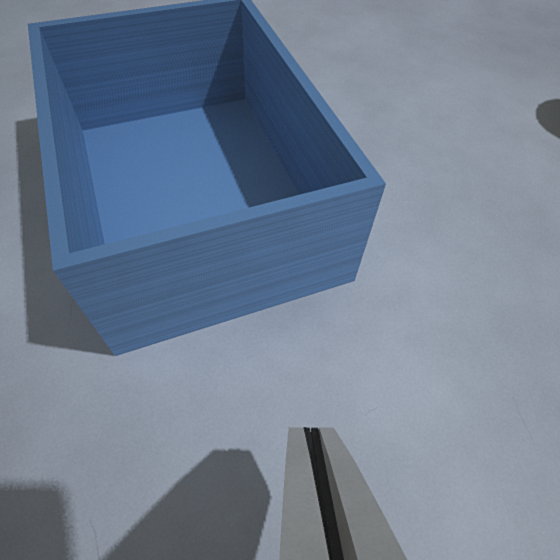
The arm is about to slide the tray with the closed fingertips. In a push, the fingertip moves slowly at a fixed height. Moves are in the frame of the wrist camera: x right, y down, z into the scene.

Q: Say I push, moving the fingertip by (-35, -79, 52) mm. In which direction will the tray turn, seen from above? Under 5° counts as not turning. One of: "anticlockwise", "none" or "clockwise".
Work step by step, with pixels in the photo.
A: The push goes from (309, 455) to (199, 173).
In the photo, it goes mostly up.
The center of mass is at (192, 163). Projected to the push's height, it's at (188, 143).
The push's line passes through the center of mass.
Pushing up, through the center of mass, slides it with almost no turn.
Answer: none

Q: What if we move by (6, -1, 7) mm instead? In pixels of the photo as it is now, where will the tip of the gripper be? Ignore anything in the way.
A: (330, 440)

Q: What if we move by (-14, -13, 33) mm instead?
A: (257, 367)

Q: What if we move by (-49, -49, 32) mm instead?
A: (143, 255)

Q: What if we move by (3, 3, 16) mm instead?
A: (315, 440)

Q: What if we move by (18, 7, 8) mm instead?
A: (380, 469)
